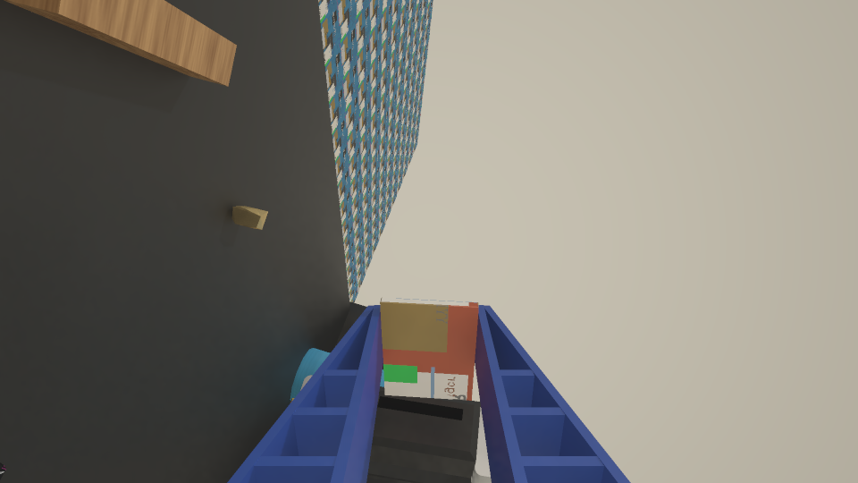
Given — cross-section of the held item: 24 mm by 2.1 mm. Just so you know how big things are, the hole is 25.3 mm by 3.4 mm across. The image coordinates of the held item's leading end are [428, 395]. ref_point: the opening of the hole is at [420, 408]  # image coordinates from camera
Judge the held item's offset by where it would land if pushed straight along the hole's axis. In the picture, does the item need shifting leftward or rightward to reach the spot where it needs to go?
It needs shifting leftward.
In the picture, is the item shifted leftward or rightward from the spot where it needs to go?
It's shifted rightward.
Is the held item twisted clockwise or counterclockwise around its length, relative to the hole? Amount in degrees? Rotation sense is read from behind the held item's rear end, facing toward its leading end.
4.6 deg counterclockwise
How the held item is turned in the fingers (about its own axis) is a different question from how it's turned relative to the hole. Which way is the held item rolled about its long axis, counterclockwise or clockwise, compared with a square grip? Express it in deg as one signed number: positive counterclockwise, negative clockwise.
-4.2
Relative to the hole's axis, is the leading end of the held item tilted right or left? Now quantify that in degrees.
1.1 deg left
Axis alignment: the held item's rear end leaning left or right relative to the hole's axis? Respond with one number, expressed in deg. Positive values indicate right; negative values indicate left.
+1.1
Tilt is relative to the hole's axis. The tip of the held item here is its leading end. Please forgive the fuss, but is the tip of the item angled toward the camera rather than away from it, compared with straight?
Yes
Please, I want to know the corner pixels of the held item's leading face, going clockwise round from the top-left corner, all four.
[386, 389], [471, 395], [471, 401], [384, 395]
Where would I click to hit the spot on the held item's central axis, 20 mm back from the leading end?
[428, 339]
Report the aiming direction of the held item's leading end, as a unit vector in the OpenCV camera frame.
[-0.01, 0.87, 0.48]
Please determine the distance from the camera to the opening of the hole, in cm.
14.4 cm
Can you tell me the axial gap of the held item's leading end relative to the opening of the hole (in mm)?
10.6
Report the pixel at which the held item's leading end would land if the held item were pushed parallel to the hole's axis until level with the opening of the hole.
[428, 408]
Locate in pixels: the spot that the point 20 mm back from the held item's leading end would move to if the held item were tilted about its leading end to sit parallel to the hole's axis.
[428, 364]
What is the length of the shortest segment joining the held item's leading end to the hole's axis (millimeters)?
2.4
